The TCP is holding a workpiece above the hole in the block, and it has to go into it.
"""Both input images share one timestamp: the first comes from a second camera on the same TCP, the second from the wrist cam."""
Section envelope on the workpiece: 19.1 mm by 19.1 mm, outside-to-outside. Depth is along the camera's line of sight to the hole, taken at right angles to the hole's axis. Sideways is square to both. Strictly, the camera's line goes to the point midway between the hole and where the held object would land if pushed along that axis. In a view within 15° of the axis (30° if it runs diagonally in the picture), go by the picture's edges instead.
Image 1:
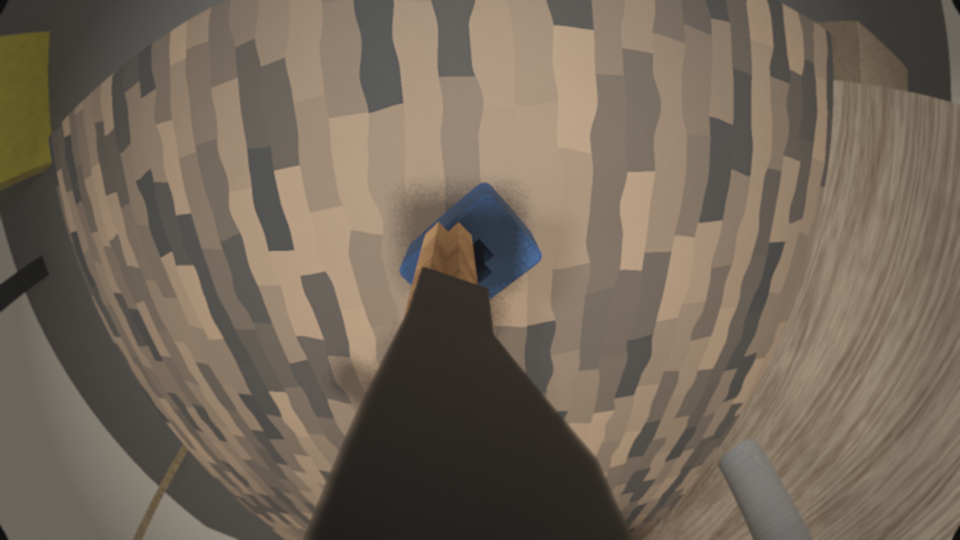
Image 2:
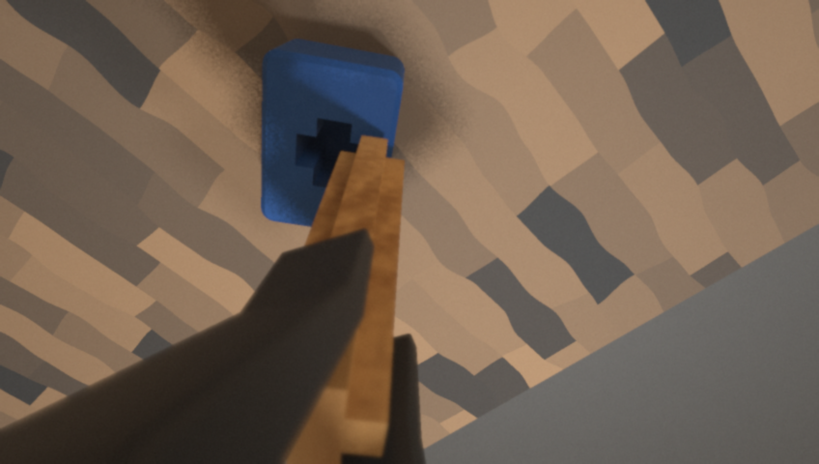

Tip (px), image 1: (448, 243)
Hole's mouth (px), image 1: (467, 262)
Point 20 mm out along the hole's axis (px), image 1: (467, 284)
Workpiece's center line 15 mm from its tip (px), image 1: (447, 257)
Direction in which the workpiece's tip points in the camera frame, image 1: [-0.06, -0.41, 0.91]
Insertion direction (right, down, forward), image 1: [-0.03, -0.44, 0.90]
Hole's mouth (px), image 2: (331, 155)
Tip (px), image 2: (371, 167)
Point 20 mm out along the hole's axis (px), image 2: (319, 181)
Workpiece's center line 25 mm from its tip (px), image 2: (363, 207)
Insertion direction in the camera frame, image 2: [0.01, -0.49, 0.87]
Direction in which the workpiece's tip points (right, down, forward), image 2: [0.02, -0.53, 0.85]
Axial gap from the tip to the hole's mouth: 2.7 mm
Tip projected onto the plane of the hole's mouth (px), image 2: (372, 164)
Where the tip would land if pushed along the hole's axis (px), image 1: (448, 241)
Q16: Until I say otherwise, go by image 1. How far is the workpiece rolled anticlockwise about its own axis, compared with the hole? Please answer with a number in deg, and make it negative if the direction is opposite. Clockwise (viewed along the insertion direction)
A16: +2
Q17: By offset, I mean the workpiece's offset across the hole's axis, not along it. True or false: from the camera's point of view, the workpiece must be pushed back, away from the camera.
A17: True
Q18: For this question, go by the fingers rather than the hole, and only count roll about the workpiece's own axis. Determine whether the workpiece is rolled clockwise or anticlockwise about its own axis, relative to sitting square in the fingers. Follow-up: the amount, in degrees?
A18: Clockwise, 27°
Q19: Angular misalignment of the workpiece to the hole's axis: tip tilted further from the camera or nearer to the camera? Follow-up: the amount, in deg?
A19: Further, 2°
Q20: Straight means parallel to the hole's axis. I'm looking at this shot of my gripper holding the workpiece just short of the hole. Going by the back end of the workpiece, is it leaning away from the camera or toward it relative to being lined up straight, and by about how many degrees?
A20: Toward the camera, 2°
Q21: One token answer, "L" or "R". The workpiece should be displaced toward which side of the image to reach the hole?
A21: R
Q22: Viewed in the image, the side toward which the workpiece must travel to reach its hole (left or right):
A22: Right
